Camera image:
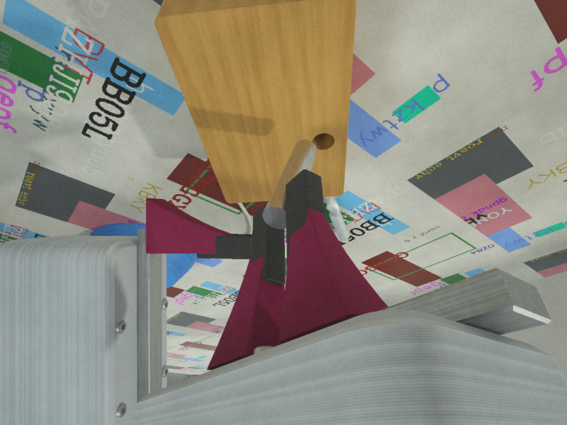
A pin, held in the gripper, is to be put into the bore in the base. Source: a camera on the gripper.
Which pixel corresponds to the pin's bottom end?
(305, 150)

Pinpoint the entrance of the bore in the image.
(323, 141)

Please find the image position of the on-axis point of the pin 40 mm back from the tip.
(278, 215)

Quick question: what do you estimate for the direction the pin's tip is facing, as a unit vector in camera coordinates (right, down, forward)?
[0.26, -0.65, 0.71]

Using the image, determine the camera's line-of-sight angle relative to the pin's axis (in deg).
33.7°

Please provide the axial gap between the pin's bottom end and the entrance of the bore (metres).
0.0122 m

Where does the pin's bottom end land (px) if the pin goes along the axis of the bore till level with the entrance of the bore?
(304, 129)

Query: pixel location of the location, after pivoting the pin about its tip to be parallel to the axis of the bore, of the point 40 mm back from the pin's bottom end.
(311, 235)

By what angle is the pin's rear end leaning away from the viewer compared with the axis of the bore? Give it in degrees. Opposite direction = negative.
-14.7

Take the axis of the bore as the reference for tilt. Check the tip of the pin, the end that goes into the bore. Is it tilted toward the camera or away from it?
Away from it

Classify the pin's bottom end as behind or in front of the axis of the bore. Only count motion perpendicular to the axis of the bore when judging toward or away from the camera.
in front

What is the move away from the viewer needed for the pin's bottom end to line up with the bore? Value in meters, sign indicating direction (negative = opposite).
0.0081

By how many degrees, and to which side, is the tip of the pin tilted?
14.1° to the right

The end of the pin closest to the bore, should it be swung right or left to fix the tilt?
It should be swung left.

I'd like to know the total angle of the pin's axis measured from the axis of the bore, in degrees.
20.2°
